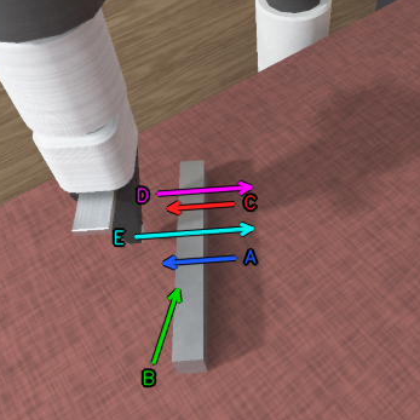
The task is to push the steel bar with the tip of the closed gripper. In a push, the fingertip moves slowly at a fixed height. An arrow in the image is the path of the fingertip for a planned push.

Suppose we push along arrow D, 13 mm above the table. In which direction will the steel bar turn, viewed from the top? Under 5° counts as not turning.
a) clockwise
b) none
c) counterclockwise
a
